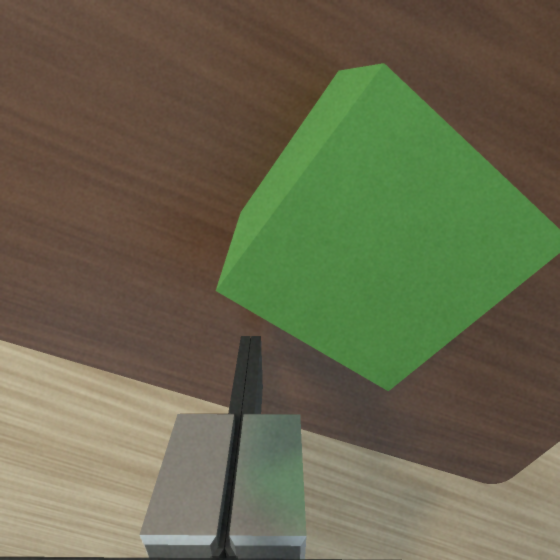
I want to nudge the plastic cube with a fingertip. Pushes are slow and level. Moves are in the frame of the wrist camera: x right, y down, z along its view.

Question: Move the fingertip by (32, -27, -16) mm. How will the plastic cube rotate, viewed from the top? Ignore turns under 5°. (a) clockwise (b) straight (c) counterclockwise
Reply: c

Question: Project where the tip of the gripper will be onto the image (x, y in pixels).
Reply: (356, 280)

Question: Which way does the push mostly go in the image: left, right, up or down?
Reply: right

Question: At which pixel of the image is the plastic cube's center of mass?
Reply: (362, 223)

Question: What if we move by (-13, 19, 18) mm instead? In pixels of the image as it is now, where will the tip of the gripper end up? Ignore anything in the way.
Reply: (222, 399)
